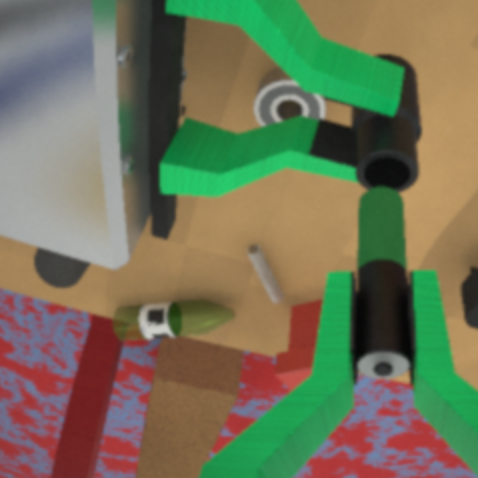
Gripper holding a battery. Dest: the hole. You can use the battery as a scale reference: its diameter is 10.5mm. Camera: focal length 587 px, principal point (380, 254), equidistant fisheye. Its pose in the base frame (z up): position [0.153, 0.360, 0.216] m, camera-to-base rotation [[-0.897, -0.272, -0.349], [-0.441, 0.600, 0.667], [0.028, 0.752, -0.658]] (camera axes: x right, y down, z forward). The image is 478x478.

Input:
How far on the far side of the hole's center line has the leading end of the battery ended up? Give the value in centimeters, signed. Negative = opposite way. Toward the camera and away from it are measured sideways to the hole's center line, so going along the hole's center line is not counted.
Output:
0.21
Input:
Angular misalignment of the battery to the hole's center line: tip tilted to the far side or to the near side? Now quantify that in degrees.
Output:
far side, 5°
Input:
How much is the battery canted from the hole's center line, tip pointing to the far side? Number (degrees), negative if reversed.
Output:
5
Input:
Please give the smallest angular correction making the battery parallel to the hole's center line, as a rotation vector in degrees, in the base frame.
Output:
[-5, -2, 0]
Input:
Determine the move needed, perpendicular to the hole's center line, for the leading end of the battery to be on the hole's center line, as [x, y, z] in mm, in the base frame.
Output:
[-0.5, -2.6, 0.2]
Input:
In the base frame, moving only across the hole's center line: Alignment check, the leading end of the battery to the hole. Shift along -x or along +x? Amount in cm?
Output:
-x, 0.05 cm
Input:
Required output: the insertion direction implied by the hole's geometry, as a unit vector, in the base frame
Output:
[0.02, -0.08, -1.00]
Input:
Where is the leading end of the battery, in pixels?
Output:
(381, 202)
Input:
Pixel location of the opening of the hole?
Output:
(387, 174)
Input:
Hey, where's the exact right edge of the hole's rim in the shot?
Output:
(411, 174)
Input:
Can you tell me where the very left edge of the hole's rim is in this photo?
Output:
(363, 174)
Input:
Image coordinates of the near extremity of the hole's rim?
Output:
(387, 157)
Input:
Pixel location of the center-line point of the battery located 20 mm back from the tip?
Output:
(382, 267)
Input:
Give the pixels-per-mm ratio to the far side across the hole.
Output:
2.9
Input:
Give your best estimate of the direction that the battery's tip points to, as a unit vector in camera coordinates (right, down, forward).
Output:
[-0.01, -0.74, 0.67]
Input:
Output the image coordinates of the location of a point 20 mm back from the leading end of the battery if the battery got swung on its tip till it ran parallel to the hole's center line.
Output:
(382, 273)
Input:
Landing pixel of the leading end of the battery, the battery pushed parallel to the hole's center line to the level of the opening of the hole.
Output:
(380, 180)
